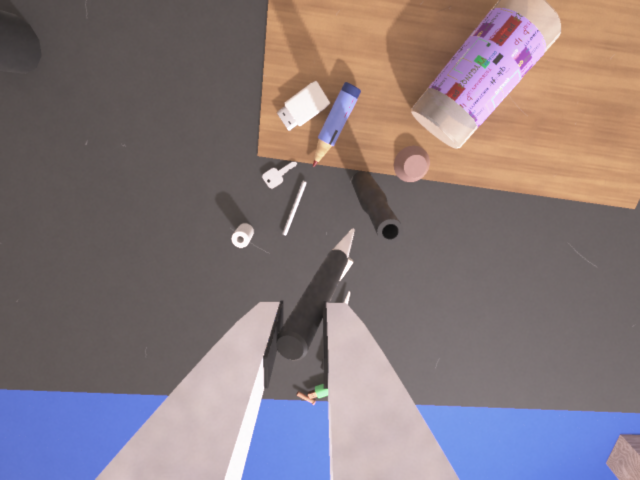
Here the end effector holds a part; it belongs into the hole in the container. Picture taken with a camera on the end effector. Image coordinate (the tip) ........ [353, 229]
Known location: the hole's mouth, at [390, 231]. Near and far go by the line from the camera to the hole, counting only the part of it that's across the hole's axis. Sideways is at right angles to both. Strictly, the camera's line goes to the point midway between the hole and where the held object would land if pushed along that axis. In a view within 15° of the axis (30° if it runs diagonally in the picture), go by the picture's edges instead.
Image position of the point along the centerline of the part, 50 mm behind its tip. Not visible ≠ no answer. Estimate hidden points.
[336, 260]
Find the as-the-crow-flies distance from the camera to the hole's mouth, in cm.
22.4 cm
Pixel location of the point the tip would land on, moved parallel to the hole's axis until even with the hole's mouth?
[352, 228]
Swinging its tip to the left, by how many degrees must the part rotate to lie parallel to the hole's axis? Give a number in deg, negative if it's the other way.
13
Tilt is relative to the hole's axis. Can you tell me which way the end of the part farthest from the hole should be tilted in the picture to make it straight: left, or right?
Right
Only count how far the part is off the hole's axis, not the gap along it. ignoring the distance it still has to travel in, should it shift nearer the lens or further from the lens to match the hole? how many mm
further from the lens, 11.6 mm
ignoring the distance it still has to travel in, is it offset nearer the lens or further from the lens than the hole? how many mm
nearer the lens, 11.6 mm
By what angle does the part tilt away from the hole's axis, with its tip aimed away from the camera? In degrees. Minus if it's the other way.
7
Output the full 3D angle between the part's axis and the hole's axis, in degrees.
14°
